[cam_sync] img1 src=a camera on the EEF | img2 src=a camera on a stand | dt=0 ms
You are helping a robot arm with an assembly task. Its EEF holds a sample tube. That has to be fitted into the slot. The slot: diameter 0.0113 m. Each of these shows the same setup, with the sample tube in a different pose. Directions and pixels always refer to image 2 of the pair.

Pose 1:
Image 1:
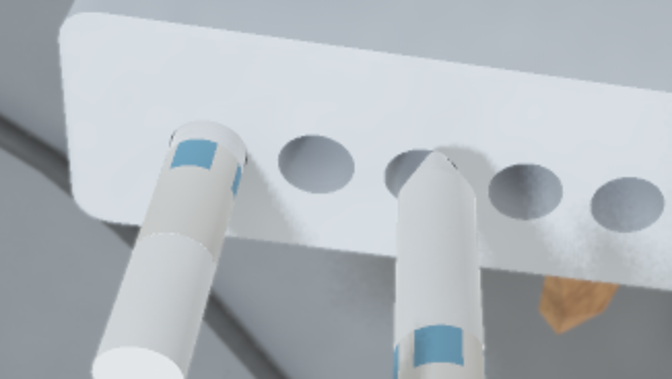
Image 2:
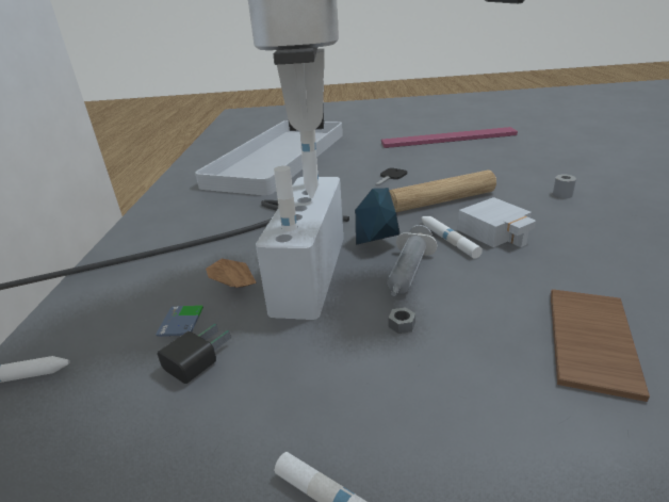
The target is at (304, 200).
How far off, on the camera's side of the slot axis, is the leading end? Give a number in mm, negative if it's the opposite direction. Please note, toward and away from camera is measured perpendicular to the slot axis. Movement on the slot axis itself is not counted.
+3.0
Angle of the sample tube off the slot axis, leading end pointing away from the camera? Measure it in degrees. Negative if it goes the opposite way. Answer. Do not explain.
+3.7
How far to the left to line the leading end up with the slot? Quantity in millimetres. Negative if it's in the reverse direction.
+5.9
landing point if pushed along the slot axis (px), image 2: (312, 200)
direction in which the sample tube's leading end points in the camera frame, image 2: [0.03, 0.83, 0.56]
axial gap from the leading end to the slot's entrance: 2.9 mm

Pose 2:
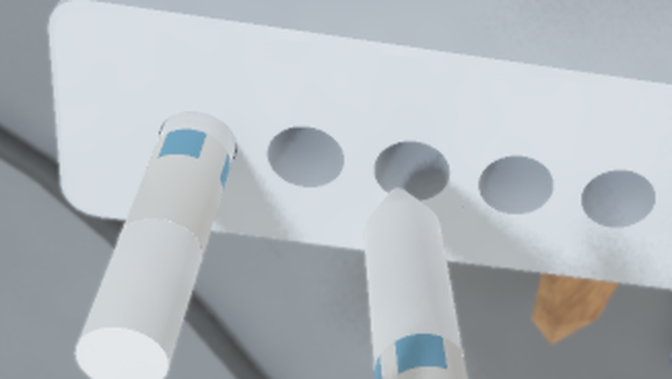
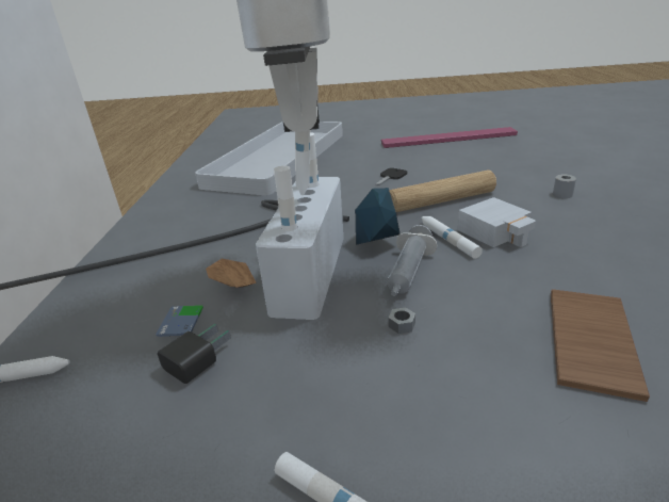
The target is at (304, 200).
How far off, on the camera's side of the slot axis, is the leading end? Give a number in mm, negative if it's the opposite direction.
-2.0
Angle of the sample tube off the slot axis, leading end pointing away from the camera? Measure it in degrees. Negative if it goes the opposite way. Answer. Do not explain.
+9.4
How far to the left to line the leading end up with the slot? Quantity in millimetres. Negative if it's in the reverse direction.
-1.0
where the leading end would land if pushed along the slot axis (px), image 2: (302, 199)
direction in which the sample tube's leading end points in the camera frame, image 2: [-0.05, 0.78, 0.63]
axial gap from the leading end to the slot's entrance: 4.1 mm

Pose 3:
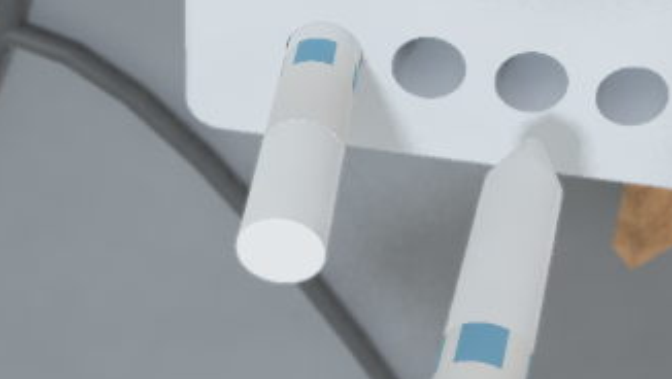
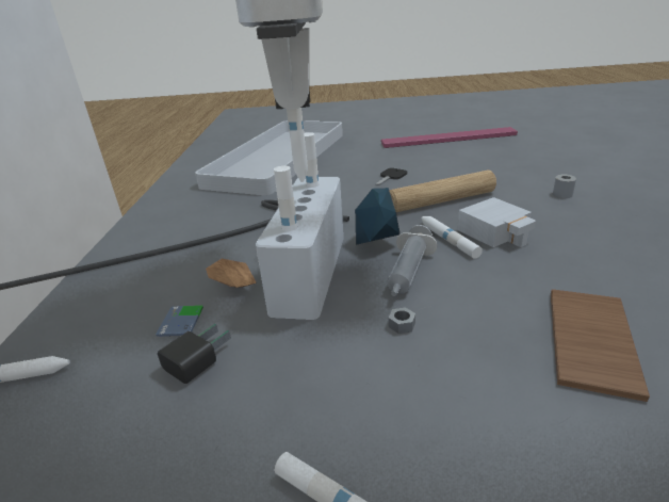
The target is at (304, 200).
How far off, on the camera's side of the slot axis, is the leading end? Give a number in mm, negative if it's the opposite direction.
+0.1
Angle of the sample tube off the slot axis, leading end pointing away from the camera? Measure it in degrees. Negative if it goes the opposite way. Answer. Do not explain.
-8.8
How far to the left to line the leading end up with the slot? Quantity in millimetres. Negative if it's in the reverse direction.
0.0
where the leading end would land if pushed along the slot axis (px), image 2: (304, 200)
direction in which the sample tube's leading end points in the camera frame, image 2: [0.09, 0.93, 0.37]
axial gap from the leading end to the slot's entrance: 15.3 mm
